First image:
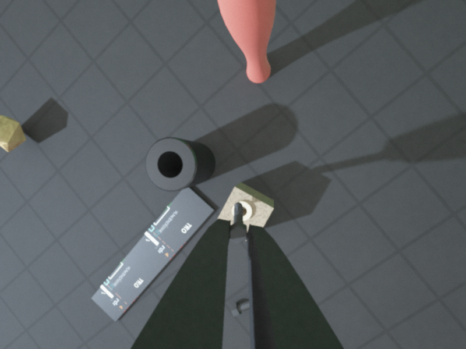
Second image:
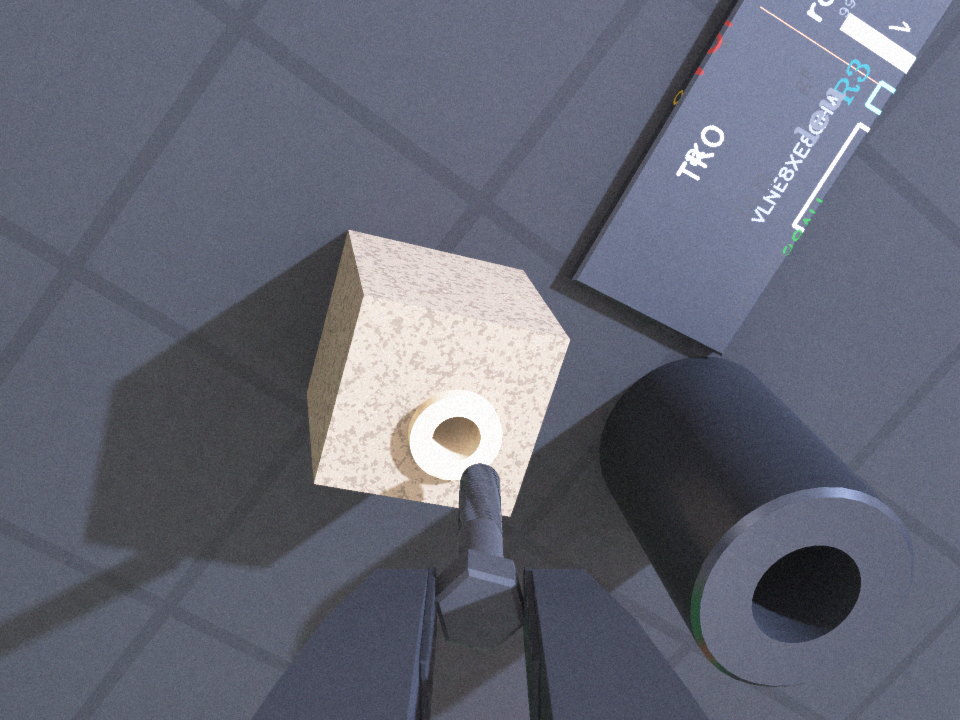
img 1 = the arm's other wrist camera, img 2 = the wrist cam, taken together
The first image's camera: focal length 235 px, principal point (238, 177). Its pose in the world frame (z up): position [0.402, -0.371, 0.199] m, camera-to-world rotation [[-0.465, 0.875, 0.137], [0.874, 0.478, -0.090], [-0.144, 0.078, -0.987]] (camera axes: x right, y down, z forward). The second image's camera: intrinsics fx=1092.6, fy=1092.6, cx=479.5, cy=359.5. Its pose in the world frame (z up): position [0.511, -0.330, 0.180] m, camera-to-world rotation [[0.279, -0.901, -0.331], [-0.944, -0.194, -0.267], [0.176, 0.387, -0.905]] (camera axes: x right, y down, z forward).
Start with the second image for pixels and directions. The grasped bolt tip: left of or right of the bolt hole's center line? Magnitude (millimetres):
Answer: right, 1.2 mm
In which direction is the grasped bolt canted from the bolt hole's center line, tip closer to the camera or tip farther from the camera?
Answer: farther
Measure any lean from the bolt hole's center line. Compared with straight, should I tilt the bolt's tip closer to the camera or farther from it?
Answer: Closer to the camera.
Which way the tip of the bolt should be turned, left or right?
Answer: It should be turned to the left.
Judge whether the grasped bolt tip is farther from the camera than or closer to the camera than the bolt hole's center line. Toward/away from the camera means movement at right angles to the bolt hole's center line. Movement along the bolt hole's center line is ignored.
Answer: farther
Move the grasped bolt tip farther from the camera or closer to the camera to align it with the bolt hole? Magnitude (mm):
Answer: closer, 5.0 mm
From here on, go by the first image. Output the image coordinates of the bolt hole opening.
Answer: (241, 211)
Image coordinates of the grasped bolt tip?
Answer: (238, 206)
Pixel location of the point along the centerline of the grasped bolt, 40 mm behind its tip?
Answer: (238, 234)
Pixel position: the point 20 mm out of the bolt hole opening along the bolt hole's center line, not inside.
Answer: (237, 218)
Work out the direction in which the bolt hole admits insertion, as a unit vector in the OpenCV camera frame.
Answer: [0.14, -0.08, 0.99]
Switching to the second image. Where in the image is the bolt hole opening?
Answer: (456, 439)
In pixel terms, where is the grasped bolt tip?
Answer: (479, 481)
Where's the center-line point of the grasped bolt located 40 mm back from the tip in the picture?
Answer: (479, 610)
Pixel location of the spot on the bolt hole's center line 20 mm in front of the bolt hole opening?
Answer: (479, 506)
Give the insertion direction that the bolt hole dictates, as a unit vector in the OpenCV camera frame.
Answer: [-0.18, -0.39, 0.91]
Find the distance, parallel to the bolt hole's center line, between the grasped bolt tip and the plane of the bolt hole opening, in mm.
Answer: 5.5 mm
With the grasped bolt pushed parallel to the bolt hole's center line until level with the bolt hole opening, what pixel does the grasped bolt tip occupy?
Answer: (473, 463)
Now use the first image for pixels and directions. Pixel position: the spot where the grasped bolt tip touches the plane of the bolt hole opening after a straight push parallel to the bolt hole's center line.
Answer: (239, 204)
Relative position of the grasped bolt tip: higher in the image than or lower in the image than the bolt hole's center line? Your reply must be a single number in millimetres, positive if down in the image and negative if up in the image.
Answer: -4.9
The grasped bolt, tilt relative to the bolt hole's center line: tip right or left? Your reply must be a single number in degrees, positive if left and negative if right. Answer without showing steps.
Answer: 8
